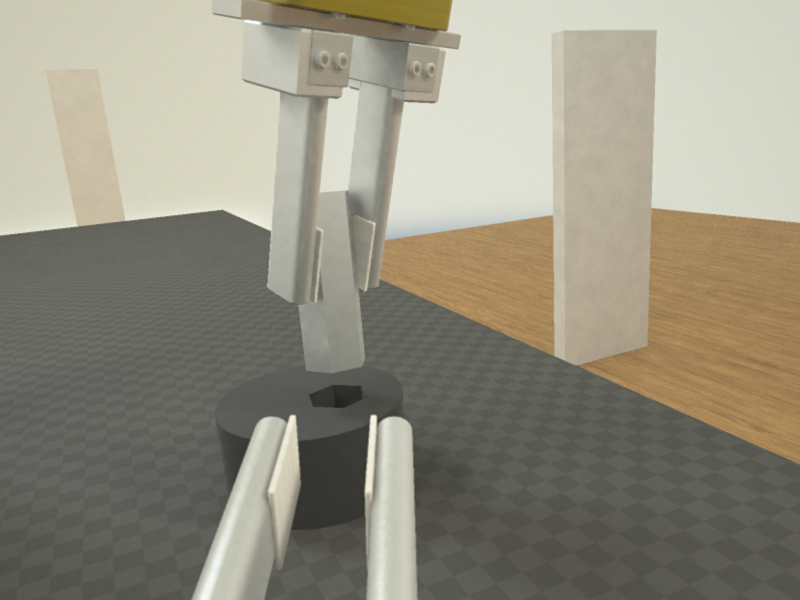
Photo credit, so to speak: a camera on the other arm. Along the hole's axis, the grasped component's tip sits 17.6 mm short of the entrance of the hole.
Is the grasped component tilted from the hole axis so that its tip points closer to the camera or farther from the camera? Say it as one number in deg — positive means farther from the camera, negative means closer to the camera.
-5

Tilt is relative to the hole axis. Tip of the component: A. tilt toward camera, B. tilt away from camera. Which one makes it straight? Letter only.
B

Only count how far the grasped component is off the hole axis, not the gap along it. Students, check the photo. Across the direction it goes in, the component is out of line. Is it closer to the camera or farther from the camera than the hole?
Closer

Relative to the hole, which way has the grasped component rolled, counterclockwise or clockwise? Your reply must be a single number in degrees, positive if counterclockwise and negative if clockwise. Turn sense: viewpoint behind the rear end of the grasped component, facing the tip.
-17

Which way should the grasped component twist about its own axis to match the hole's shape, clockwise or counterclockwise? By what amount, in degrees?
counterclockwise, 17°

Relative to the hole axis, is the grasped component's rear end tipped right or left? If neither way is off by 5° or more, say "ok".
ok
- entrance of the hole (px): (337, 395)
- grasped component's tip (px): (336, 364)
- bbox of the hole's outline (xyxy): [309, 384, 366, 408]
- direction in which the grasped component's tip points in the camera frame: [0.08, 0.98, 0.17]
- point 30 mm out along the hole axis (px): (331, 333)
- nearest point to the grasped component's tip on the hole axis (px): (334, 359)
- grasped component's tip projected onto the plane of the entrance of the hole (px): (340, 401)
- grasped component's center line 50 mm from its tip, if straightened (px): (324, 251)
